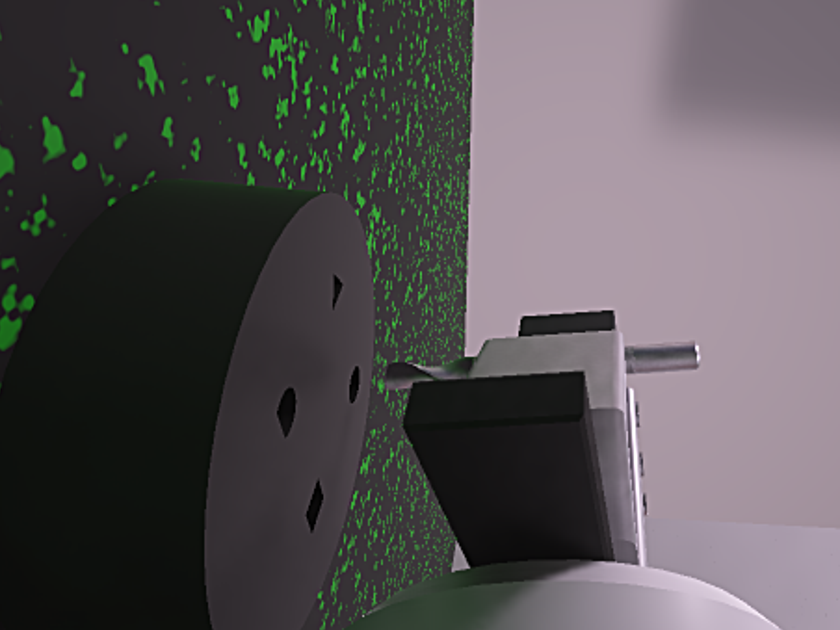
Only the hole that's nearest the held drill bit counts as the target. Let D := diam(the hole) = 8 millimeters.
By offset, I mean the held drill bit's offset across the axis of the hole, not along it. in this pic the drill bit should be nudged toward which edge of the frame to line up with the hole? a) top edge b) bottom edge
b
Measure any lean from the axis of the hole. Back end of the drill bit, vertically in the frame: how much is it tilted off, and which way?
7°, up
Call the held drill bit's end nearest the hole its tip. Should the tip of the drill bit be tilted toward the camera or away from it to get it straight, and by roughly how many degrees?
Toward the camera, 10°
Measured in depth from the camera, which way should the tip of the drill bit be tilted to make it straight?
Toward the camera
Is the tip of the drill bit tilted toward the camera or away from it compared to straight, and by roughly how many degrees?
Away from the camera, 10°
